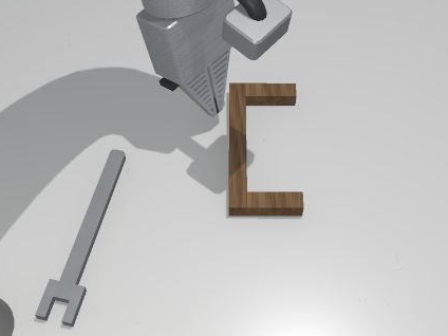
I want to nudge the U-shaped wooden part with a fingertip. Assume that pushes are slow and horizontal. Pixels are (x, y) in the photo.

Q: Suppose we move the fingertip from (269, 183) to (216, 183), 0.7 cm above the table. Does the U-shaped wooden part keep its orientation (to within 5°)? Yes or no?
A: No
